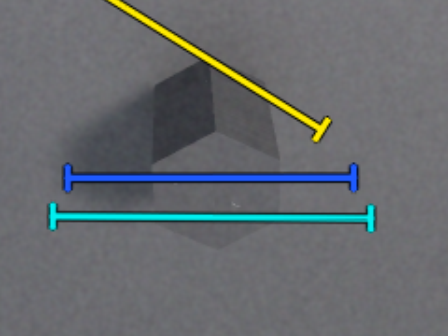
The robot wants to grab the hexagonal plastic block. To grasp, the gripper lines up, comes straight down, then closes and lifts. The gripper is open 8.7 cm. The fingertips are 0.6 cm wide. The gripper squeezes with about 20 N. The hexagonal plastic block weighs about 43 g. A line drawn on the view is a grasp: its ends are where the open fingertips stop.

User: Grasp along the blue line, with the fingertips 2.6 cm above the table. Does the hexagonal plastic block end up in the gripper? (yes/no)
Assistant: yes
